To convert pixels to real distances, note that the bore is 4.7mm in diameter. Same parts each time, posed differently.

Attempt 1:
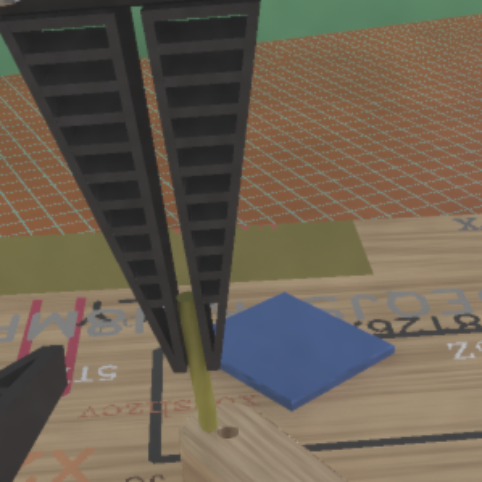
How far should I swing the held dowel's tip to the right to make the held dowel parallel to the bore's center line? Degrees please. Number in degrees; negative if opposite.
-5
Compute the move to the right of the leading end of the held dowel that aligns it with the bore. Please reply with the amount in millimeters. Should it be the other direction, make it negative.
4.1
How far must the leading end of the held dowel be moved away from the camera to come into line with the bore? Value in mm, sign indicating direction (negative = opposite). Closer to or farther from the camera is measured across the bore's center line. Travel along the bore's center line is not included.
0.3
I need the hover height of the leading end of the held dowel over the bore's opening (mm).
1.0 mm

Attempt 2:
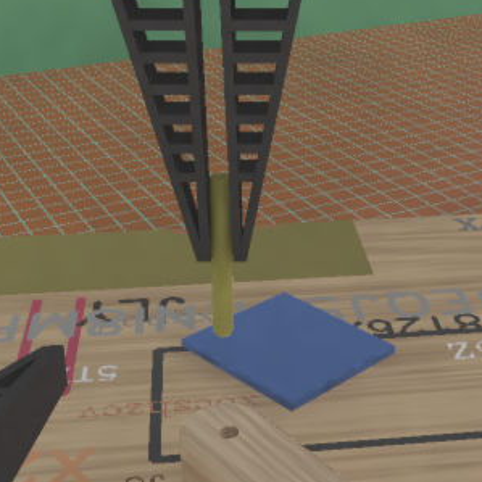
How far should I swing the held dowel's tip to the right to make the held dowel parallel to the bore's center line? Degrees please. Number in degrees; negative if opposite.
2
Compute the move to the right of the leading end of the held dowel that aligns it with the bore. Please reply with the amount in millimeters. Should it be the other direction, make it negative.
0.0
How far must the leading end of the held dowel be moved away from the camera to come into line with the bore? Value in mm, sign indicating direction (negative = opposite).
0.0
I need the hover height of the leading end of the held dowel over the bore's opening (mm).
25.8 mm

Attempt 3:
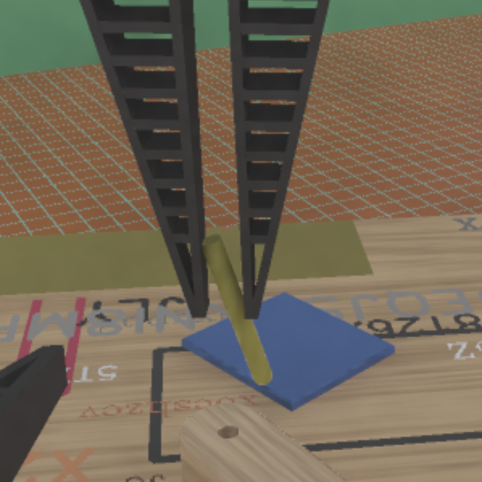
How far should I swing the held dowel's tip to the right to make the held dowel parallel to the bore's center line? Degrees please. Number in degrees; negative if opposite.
-16
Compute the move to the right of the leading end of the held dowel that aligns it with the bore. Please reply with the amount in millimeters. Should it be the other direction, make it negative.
-8.8
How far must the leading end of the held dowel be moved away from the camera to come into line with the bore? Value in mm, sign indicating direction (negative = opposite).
5.0
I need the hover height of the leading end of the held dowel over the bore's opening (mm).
16.3 mm

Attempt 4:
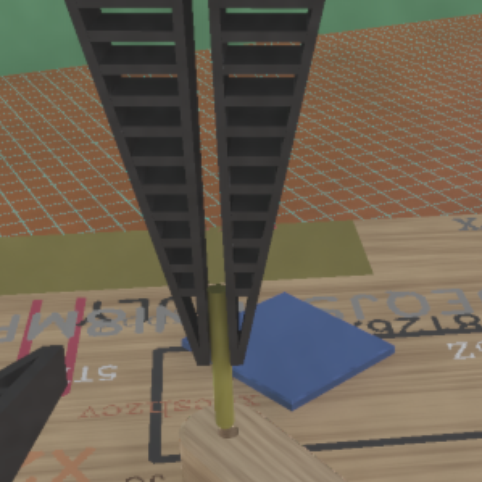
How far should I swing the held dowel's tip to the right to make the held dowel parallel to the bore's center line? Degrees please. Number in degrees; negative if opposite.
0
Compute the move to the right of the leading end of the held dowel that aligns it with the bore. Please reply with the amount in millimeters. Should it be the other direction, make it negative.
0.6
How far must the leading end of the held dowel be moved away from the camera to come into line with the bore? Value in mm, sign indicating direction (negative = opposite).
0.9
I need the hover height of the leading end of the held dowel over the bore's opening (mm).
2.0 mm

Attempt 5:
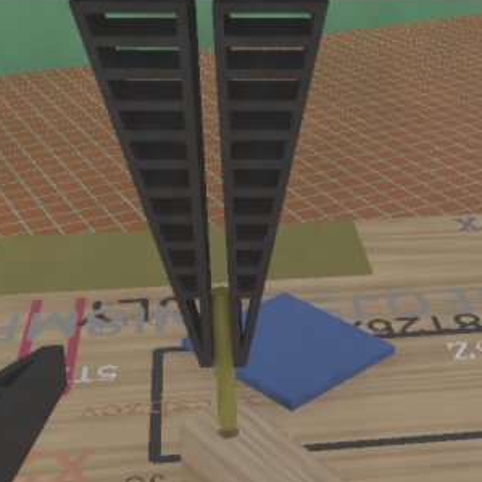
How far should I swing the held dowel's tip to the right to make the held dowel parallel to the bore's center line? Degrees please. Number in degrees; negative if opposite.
0
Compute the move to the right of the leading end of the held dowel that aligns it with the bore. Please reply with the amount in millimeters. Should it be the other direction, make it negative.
0.0
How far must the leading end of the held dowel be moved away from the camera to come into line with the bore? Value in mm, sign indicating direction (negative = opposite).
0.0
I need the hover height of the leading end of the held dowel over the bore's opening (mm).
0.9 mm

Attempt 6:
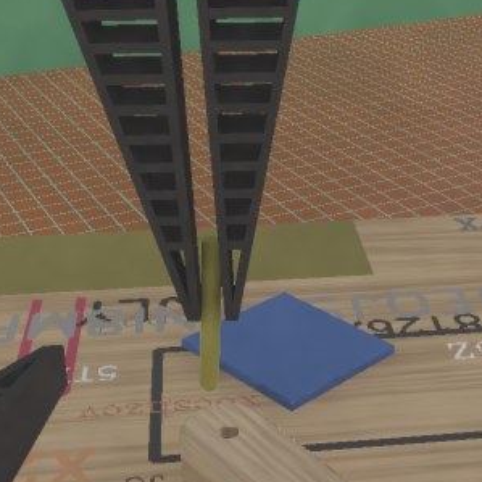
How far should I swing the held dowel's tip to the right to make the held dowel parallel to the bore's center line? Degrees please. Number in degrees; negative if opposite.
5
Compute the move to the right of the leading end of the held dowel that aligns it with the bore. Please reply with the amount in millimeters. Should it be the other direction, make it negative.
3.8
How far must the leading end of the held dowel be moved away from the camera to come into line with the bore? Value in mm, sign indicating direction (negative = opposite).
-1.0
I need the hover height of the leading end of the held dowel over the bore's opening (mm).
11.4 mm

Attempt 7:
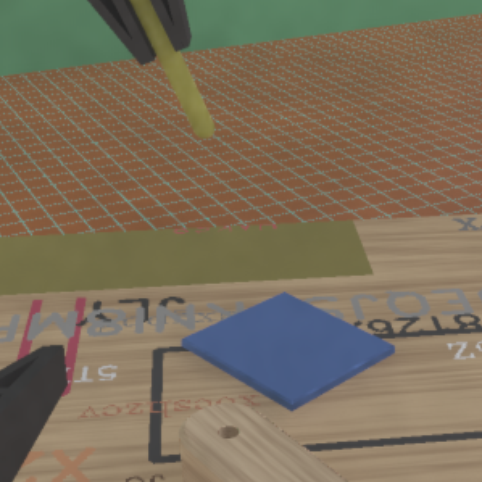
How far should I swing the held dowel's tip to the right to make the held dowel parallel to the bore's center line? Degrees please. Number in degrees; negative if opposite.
-21
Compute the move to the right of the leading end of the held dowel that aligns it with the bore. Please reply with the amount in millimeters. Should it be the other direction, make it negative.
0.6
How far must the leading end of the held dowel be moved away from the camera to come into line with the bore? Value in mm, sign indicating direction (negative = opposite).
-8.4
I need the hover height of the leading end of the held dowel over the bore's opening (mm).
67.6 mm
